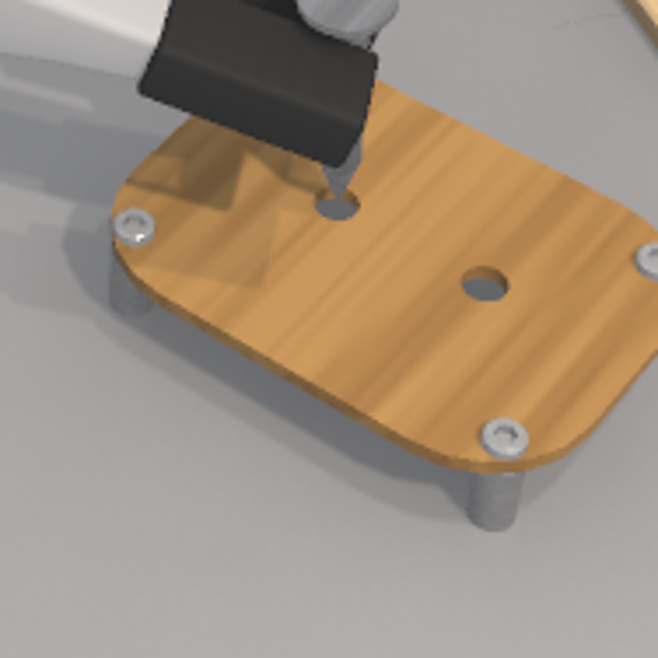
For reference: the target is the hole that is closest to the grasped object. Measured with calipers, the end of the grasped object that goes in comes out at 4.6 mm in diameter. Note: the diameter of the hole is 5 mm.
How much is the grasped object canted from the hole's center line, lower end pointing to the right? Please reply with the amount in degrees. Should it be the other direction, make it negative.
2

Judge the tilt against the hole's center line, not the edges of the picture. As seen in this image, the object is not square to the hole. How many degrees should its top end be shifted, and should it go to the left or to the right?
2 degrees, to the right

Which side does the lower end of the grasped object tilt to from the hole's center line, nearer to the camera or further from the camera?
Further

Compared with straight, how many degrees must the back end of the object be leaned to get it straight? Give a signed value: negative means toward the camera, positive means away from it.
+6°

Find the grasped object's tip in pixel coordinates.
[337, 196]

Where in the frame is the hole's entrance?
[336, 203]

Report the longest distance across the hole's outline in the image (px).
47

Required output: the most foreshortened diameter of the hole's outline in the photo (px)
33

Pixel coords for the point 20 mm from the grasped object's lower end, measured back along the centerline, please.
[343, 77]

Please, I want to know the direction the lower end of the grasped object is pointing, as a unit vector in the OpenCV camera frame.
[0.11, 0.66, 0.75]

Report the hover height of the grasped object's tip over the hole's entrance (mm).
1

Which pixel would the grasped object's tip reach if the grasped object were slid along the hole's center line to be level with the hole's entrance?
[336, 203]

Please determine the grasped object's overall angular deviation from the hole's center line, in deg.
7
